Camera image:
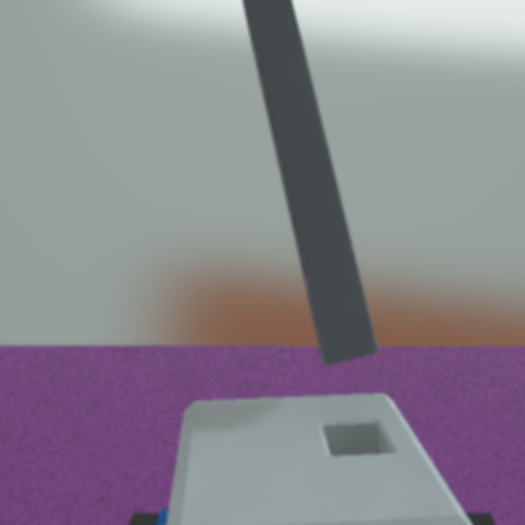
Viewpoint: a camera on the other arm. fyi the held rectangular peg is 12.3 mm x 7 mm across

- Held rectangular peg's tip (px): x=349, y=359
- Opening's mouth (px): x=355, y=436
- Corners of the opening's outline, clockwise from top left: x=320, y=422, x=376, y=419, x=394, y=452, x=331, y=455
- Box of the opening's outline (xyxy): [320, 419, 394, 455]
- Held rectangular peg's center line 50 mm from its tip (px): x=271, y=23
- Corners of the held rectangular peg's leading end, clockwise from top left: x=322, y=365, x=370, y=353, x=379, y=352, x=327, y=365
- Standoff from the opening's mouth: 6.4 mm
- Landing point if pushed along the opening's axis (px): x=350, y=408
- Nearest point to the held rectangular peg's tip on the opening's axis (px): x=354, y=381
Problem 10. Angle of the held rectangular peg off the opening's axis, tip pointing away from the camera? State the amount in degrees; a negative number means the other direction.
-12
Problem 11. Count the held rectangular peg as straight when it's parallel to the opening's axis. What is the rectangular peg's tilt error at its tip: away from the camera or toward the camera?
The tip is off by 12° toward the camera.
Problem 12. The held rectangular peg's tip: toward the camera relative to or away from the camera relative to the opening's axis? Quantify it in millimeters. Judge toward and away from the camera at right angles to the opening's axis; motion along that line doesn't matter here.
Away, 11.5 mm
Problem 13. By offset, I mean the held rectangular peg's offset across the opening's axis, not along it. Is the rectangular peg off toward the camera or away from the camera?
away from the camera
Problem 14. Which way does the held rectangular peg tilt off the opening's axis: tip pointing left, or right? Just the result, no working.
Right
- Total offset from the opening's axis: 11.6 mm
